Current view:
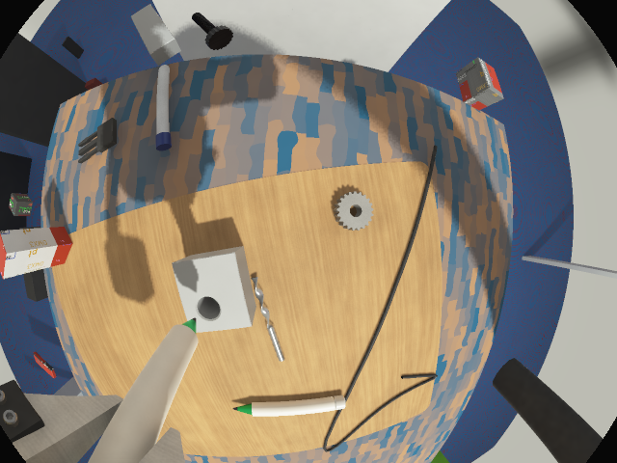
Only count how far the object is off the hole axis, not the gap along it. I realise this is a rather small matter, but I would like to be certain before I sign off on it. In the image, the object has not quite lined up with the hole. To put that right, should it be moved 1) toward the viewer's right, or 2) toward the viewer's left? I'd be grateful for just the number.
1
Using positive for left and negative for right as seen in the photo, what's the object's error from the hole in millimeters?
+2.4 mm
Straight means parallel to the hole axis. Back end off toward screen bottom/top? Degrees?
Toward screen bottom, 4.8°
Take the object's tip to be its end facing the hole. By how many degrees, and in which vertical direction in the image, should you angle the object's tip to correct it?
4.8° down
